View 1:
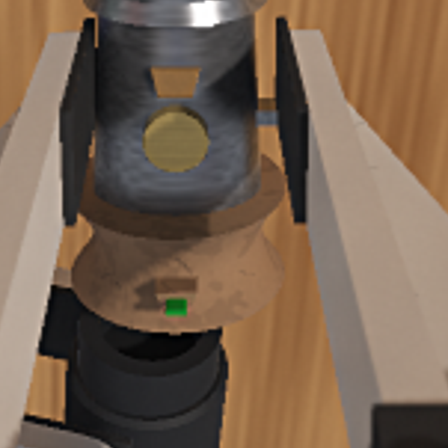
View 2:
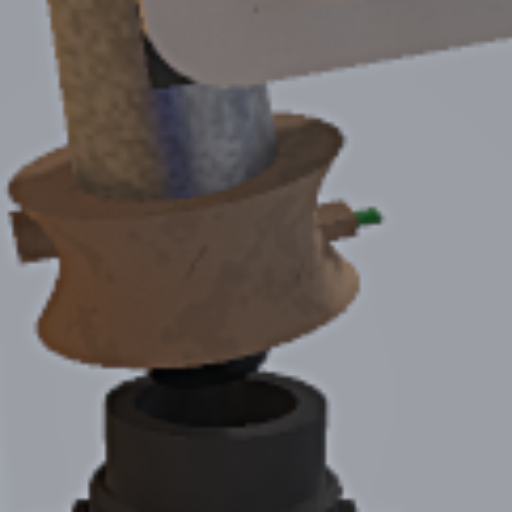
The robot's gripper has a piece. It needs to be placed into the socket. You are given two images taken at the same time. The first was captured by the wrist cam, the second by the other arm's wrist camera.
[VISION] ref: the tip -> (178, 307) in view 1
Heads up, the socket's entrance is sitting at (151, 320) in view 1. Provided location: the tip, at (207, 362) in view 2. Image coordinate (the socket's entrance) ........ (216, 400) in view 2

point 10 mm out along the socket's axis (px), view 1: (156, 263)
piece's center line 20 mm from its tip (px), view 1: (177, 174)
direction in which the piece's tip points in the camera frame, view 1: [0.00, 0.97, 0.26]
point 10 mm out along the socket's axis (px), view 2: (217, 289)
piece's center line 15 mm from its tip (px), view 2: (182, 203)
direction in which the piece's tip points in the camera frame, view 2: [0.14, 0.90, 0.42]
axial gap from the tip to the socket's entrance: 2 mm
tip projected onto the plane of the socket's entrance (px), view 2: (207, 388)
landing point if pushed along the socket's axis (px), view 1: (177, 321)

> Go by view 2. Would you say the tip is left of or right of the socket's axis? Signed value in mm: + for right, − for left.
-1

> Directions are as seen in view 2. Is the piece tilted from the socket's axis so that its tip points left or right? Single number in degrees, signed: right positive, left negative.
9

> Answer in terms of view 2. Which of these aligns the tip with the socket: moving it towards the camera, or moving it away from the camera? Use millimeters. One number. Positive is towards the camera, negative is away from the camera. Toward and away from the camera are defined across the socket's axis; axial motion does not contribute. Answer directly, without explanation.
3

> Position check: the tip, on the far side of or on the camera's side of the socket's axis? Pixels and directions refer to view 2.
far side

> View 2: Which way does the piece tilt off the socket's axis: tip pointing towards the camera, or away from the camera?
away

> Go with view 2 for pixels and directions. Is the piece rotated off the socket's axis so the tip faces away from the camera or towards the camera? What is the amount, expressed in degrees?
6° away
